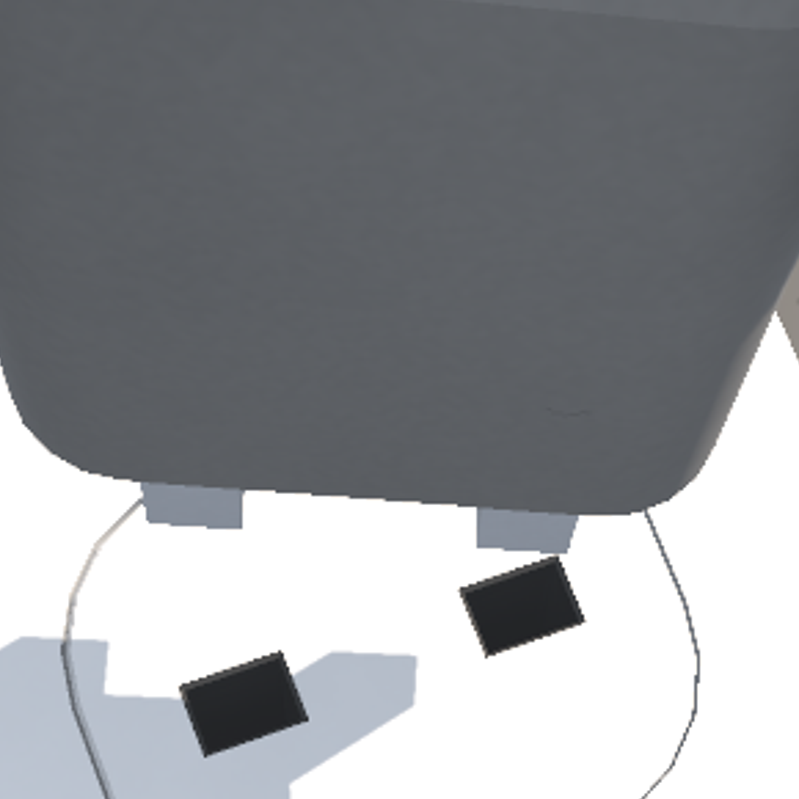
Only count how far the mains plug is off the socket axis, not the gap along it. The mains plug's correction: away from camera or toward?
Toward the camera.

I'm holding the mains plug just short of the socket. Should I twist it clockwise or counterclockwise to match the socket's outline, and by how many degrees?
Counterclockwise, 23.8 degrees.

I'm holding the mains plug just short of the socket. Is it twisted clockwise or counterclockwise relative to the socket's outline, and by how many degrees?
Clockwise, 23.8 degrees.

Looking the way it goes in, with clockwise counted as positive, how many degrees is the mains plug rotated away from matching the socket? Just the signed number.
+23.8

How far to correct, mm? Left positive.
-1.9 mm

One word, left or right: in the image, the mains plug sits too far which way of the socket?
left

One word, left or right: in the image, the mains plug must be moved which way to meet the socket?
right
